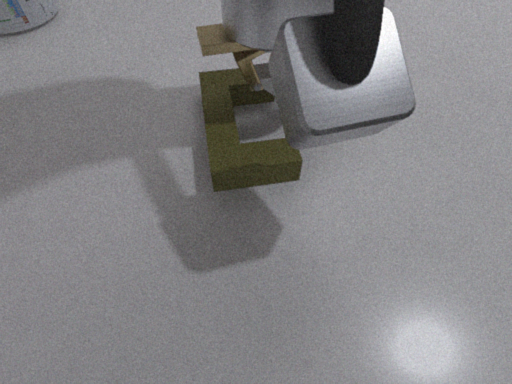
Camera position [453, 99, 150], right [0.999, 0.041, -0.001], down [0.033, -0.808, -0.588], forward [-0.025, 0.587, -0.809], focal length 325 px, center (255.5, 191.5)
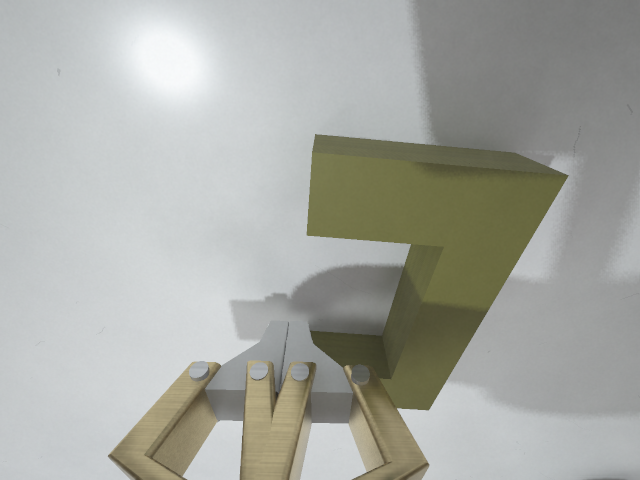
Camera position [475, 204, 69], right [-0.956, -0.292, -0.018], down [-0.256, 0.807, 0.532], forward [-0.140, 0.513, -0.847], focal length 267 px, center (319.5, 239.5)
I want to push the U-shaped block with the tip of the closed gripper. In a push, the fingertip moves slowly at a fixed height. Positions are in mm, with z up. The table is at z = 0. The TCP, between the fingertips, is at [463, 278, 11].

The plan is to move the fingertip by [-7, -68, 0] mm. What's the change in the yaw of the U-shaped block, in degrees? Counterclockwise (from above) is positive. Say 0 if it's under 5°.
-18

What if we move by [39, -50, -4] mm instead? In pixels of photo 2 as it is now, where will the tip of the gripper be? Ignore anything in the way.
[176, 151]

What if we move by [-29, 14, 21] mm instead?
[363, 444]
